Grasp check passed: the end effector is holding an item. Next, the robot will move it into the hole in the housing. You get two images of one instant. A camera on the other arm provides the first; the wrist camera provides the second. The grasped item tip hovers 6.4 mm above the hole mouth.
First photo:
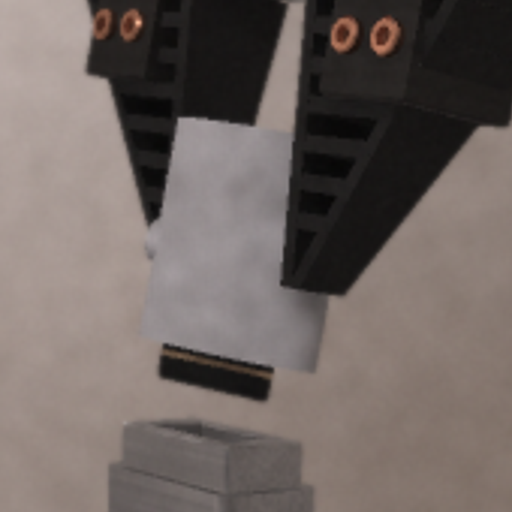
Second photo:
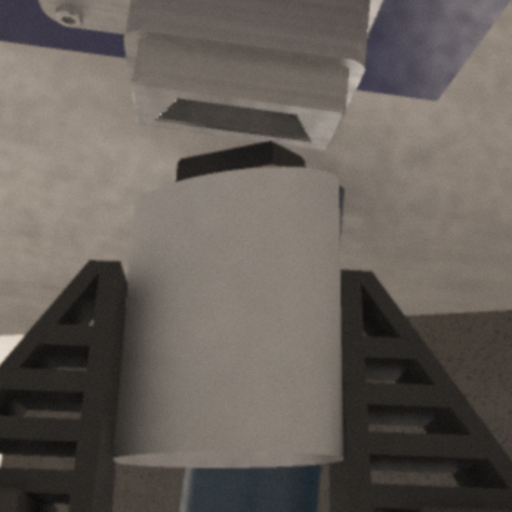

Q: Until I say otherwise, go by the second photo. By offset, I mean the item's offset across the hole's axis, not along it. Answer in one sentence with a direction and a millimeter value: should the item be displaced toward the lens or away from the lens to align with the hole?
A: It should be displaced 1 mm away from the lens.

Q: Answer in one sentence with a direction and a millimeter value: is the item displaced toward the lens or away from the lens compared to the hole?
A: It is displaced 1 mm toward the lens.

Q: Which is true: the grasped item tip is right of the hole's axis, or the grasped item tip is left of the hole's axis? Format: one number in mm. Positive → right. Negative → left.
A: 0

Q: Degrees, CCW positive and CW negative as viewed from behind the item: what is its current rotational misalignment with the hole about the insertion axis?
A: 29°

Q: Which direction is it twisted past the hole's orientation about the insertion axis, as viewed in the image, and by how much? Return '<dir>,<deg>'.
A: counterclockwise,29

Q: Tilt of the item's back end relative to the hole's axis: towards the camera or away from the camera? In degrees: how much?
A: 7° towards

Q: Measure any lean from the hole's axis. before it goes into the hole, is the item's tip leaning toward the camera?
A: no

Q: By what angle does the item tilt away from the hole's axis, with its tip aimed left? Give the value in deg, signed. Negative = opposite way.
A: 5
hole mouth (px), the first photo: (210, 431)
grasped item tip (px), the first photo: (218, 390)
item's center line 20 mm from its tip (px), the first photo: (242, 263)
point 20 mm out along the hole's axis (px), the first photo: (214, 302)
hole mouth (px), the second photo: (235, 119)
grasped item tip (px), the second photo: (232, 158)
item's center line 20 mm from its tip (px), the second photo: (227, 294)
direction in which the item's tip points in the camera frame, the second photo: [0.04, -0.92, 0.38]
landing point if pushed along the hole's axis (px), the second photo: (238, 116)
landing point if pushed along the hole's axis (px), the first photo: (217, 431)
